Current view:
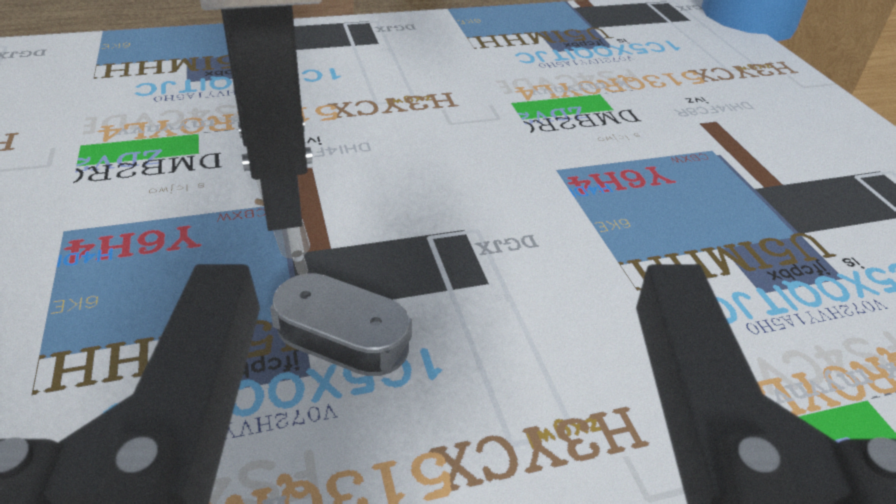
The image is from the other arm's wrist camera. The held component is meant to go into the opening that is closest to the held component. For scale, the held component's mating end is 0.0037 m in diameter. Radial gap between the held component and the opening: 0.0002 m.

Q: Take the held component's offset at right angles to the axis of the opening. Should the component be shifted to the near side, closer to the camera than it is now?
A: Yes
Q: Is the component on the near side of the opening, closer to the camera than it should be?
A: No
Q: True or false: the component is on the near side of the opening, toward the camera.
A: False
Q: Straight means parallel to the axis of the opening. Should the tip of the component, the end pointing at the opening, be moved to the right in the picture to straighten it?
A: No
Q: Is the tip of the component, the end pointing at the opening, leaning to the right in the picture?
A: Yes
